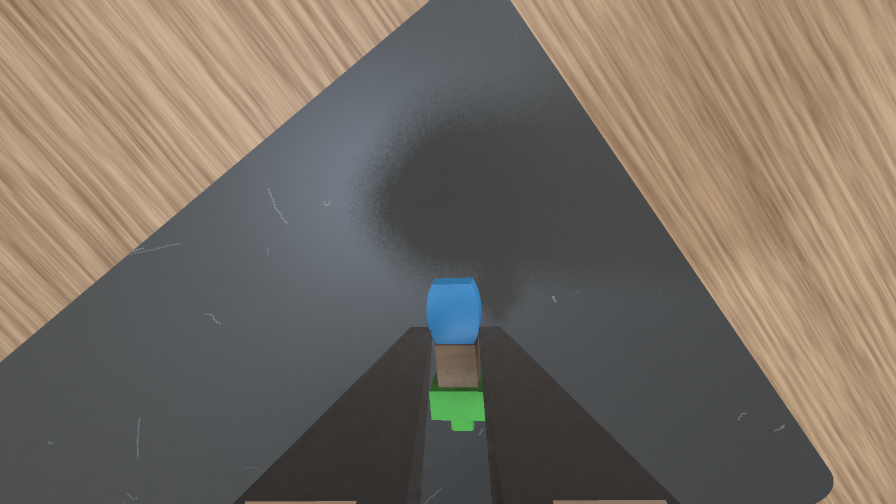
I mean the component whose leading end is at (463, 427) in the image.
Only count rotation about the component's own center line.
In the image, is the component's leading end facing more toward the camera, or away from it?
Away
